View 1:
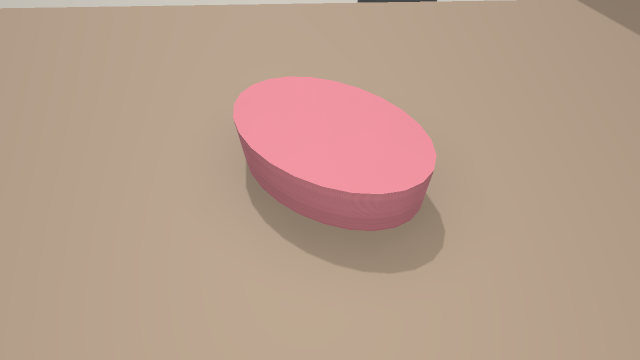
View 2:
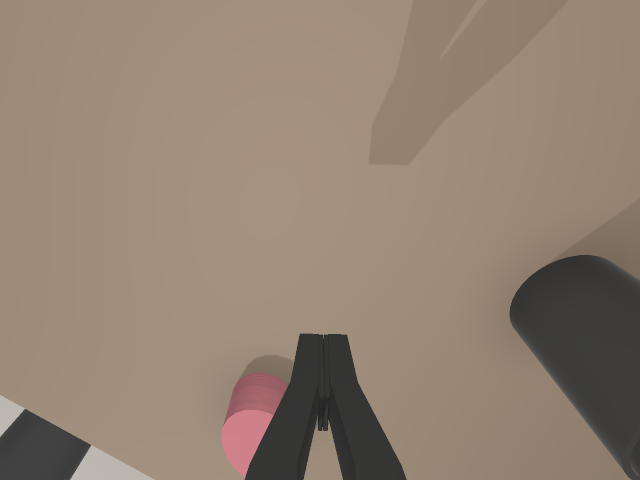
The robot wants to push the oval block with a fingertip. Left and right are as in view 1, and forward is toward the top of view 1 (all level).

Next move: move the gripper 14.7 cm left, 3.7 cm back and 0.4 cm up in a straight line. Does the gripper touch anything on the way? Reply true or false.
false
